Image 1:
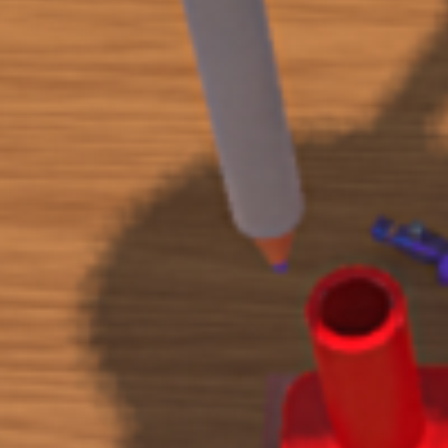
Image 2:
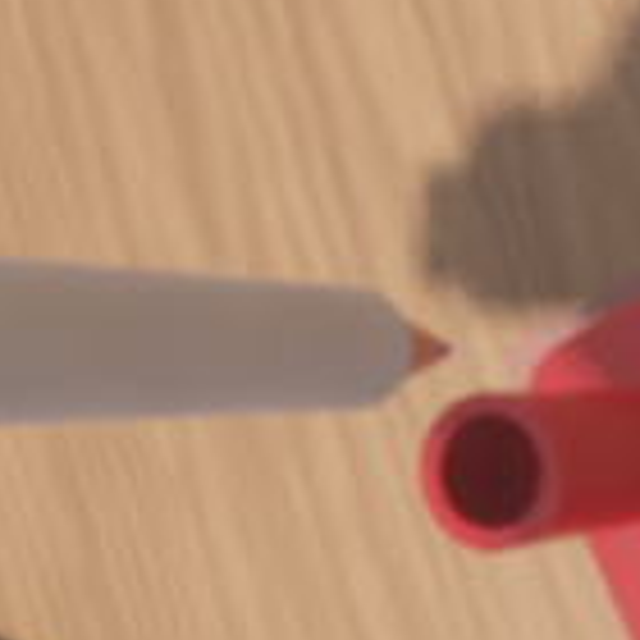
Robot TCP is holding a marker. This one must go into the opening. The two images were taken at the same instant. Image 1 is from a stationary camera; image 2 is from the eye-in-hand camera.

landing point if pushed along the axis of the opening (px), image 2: (472, 351)

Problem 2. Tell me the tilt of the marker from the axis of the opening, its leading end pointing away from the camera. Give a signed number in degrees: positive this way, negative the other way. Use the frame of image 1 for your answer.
-1
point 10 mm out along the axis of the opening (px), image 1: (350, 281)
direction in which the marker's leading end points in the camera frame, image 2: [0.33, -0.03, 0.95]
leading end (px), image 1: (281, 270)
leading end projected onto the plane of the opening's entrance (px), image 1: (285, 287)

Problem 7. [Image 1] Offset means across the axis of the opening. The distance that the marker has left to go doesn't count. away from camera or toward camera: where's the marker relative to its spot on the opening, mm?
away from camera, 8.6 mm

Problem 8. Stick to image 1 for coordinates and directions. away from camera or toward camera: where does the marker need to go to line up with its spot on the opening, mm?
toward camera, 8.6 mm
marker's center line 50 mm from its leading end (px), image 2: (210, 345)

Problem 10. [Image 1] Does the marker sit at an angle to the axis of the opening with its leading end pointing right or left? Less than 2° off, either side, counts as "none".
none
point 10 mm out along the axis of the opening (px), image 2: (450, 476)
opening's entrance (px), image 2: (488, 472)
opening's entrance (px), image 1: (355, 306)
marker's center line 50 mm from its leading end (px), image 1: (250, 125)
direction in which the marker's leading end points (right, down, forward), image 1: [0.04, 0.59, 0.81]
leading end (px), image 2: (448, 350)
